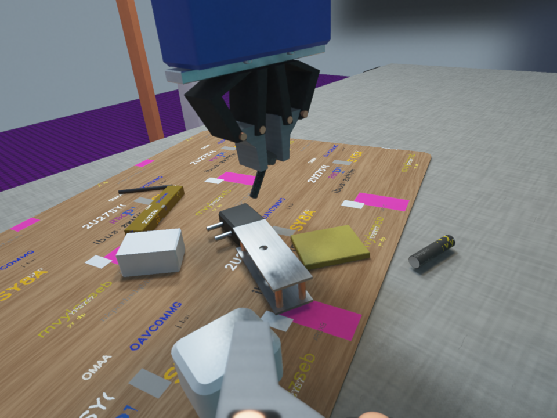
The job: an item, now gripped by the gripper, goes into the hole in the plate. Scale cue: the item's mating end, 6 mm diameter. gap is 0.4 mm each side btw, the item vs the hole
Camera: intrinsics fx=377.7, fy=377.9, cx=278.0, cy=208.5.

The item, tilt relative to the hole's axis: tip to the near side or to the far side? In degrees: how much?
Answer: Far side, 2°
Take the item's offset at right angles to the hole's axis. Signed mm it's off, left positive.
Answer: 3 mm
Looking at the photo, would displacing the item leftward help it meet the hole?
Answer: No
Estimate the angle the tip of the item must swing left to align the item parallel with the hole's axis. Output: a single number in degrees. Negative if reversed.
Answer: -21
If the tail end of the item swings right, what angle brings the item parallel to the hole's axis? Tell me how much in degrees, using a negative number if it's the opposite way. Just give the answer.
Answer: -21
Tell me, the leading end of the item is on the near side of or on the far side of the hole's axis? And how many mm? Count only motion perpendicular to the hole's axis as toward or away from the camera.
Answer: Far side, 5 mm
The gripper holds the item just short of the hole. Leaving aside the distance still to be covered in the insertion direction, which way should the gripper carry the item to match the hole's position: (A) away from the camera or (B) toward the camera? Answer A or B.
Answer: B
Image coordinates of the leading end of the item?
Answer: (253, 196)
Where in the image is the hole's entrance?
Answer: (263, 247)
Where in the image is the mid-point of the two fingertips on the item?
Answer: (264, 161)
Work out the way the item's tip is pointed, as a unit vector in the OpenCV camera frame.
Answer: [-0.30, 0.83, 0.47]
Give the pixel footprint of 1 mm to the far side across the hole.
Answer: 0.8
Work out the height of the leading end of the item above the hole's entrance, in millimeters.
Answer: 40 mm
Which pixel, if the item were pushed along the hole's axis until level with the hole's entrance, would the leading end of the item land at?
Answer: (258, 244)
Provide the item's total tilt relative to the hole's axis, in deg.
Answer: 21°
